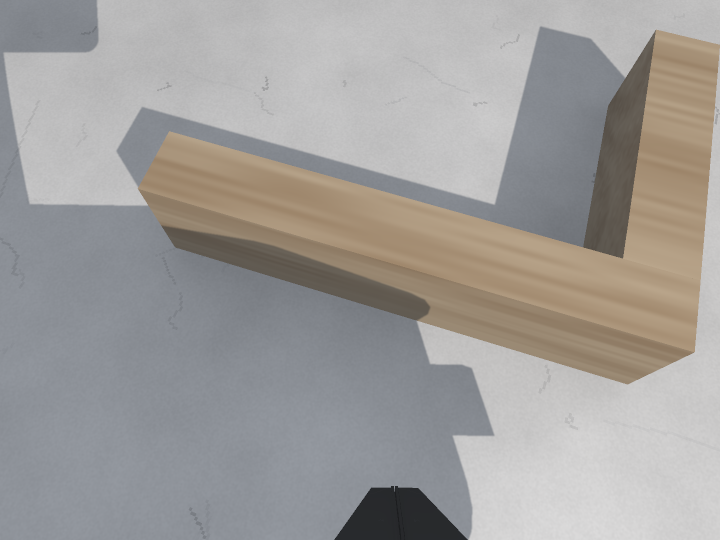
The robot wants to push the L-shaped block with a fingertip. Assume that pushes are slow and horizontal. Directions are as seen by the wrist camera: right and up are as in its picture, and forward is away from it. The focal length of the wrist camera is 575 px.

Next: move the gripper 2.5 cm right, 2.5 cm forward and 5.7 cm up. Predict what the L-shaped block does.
It slides along with almost no turn.

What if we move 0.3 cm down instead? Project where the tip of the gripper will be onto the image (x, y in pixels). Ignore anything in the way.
(394, 508)

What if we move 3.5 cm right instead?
(554, 498)
